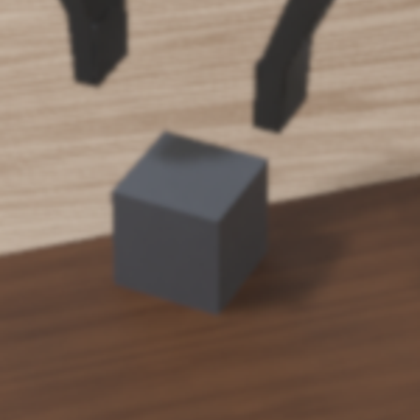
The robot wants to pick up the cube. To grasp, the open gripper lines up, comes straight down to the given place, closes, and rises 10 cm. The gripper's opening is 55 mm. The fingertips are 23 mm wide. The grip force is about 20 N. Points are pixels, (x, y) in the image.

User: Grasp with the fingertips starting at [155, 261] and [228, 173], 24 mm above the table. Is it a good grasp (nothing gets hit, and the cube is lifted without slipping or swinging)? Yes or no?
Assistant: Yes
